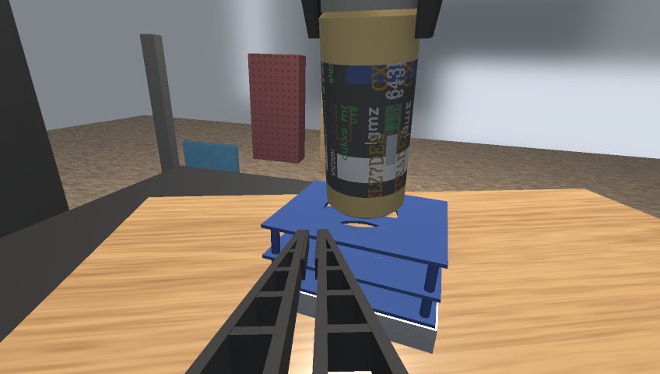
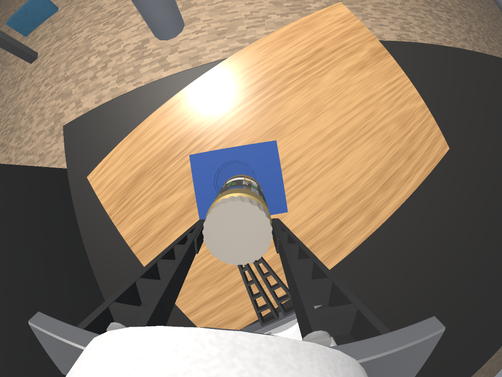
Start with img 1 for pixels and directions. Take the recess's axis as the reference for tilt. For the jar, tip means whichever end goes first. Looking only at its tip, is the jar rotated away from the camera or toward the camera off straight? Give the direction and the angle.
Away from the camera, 9°
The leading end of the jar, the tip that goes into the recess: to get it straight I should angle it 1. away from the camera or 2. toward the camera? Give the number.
2
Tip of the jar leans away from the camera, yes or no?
Yes
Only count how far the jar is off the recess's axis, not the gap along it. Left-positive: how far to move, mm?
2.1 mm
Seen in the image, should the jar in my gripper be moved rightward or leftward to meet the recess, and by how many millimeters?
Leftward, 2.1 mm
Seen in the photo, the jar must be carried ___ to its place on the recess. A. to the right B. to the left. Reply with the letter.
B
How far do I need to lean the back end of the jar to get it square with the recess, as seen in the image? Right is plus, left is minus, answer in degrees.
3°
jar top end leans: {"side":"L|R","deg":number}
{"side":"L","deg":3}
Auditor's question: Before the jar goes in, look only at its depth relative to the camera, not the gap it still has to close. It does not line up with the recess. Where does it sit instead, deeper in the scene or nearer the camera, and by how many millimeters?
Nearer the camera, 15.0 mm
